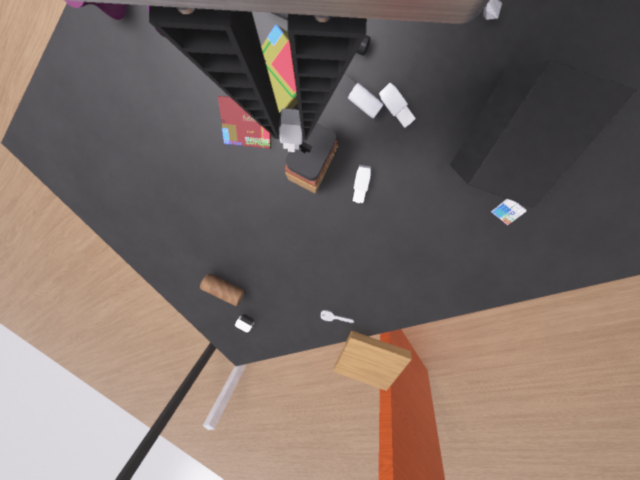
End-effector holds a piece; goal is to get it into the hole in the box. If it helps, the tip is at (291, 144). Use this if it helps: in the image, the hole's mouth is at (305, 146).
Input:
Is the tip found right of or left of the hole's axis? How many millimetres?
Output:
left, 11.2 mm
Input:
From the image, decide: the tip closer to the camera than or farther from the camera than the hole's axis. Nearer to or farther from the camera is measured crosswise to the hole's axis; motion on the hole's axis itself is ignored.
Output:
closer
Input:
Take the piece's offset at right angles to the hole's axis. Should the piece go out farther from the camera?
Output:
Yes
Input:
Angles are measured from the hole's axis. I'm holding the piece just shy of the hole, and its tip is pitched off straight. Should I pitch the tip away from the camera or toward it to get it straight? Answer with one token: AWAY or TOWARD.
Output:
AWAY
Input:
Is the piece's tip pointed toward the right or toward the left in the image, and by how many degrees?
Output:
Toward the left, 5.8°
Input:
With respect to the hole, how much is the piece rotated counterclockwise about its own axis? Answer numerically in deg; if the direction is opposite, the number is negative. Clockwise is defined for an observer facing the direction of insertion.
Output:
25.3
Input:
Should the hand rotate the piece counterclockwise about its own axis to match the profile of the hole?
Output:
no
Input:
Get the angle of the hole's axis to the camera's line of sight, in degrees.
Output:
18.1°
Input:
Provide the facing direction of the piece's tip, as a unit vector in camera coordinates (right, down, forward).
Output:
[-0.11, 0.04, 0.99]
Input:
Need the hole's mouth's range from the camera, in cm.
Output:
23.9 cm
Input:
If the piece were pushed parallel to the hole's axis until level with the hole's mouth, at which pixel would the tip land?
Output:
(294, 157)
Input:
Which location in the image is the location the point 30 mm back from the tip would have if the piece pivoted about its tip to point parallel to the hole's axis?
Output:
(287, 129)
